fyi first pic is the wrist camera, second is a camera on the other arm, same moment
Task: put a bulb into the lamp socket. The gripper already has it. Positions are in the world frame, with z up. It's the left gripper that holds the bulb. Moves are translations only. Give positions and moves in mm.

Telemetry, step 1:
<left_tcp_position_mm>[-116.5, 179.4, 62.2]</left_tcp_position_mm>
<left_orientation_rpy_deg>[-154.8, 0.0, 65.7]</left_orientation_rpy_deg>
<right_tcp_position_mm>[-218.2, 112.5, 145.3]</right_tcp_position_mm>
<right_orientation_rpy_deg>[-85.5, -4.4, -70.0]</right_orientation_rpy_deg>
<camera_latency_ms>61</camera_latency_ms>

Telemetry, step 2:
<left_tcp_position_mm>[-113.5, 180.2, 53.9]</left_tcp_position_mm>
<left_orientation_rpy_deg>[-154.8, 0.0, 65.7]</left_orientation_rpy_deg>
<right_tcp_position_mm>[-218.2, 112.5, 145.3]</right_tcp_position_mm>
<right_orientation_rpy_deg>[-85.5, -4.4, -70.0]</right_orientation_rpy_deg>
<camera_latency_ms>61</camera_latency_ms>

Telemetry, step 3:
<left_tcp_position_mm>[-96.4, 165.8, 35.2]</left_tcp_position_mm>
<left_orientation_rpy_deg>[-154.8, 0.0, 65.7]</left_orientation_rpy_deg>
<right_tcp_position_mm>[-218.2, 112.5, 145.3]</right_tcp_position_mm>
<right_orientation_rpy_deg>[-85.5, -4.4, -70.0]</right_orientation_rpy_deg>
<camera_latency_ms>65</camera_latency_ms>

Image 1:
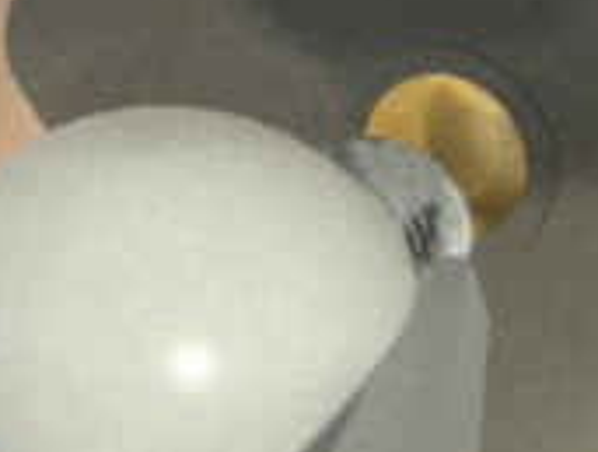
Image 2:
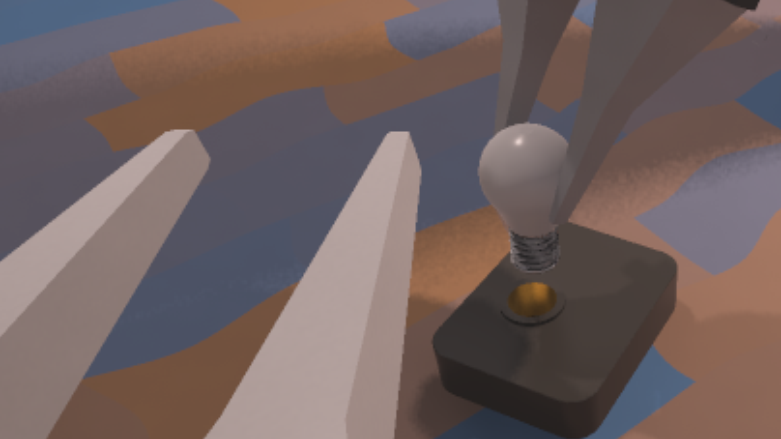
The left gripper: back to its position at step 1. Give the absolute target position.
[-116.5, 179.4, 62.2]
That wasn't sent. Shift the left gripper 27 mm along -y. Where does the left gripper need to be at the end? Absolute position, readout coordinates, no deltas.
[-96.4, 138.8, 35.2]
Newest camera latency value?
65 ms
